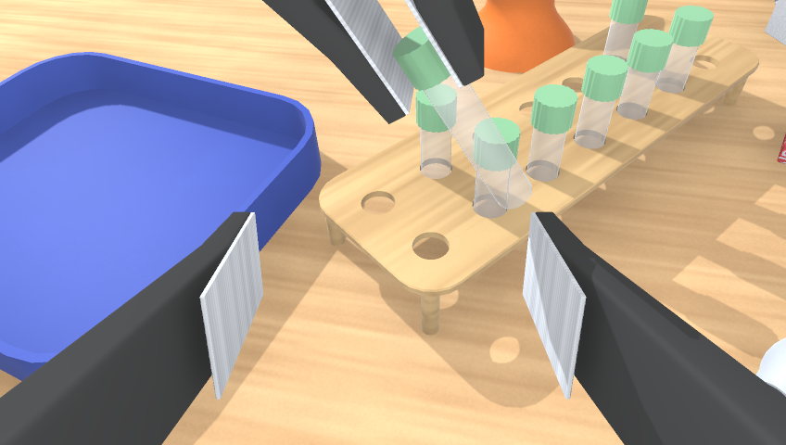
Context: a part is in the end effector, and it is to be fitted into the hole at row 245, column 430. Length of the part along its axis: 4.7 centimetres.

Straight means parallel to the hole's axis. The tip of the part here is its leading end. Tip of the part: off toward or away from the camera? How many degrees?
Toward, 2°

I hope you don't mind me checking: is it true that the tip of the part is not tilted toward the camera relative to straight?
No

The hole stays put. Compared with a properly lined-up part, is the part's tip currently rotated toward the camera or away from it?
The tip is rotated 2° toward the camera.

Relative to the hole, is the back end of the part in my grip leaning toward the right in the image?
No

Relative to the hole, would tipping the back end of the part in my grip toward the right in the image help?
Yes

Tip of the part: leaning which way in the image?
Right

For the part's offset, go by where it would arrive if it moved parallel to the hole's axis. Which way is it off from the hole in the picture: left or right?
Right

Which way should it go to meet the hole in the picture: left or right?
Left

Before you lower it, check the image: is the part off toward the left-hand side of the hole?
No
